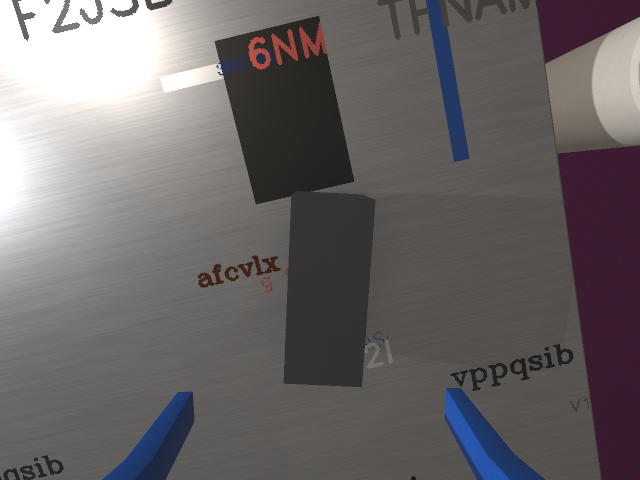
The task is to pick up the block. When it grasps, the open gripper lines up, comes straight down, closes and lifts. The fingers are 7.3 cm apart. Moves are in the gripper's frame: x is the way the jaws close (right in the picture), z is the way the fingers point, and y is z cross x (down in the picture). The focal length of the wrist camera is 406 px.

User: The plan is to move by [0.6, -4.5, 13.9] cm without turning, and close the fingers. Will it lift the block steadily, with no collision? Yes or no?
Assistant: Yes
